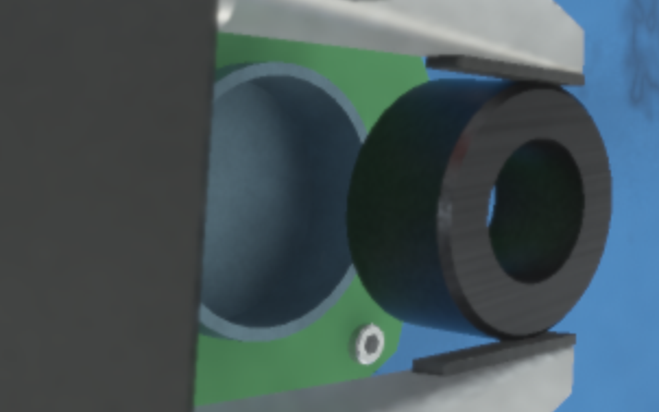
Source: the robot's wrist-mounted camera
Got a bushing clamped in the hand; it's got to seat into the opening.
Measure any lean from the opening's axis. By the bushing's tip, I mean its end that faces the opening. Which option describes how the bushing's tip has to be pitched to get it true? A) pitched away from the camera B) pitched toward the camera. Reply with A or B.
B
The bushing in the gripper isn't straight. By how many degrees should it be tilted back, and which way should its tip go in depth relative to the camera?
5.2°, tip toward the camera
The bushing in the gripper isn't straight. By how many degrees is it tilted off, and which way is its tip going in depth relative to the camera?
5.2°, tip away from the camera
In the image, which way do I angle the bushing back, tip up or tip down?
Tip down
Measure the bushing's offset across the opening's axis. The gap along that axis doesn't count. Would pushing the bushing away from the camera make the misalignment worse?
Yes
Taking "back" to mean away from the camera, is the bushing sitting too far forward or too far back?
too far back
